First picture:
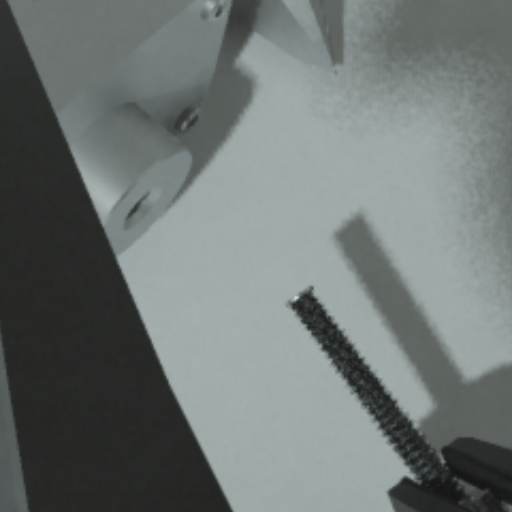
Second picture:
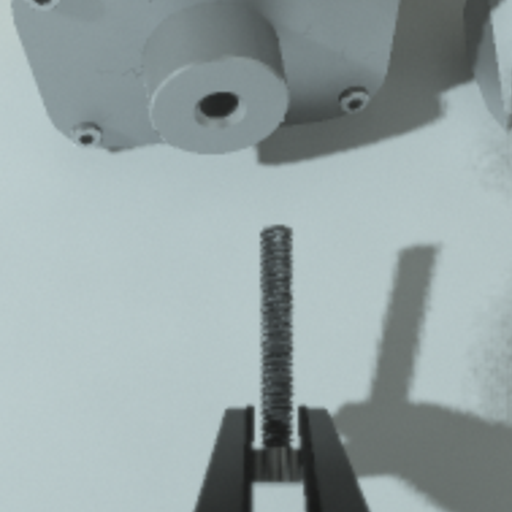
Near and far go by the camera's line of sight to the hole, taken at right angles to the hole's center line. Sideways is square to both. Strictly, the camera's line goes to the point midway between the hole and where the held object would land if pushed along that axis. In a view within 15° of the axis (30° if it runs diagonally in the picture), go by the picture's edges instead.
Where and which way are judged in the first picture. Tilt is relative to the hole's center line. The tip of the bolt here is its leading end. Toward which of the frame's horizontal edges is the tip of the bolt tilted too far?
Toward the top edge

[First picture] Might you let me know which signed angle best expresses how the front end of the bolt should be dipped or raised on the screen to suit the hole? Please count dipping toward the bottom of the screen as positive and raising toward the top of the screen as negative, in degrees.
+13.3°

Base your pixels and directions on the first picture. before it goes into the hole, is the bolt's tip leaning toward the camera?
yes

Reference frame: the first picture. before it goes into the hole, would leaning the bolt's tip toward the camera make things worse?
yes

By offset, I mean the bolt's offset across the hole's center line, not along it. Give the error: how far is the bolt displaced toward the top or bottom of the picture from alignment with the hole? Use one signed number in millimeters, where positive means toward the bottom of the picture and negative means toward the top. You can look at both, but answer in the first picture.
-5.3 mm

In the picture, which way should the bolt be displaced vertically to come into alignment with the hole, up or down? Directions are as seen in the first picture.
Down

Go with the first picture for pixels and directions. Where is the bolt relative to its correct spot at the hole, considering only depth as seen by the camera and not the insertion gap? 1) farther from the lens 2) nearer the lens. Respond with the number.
1
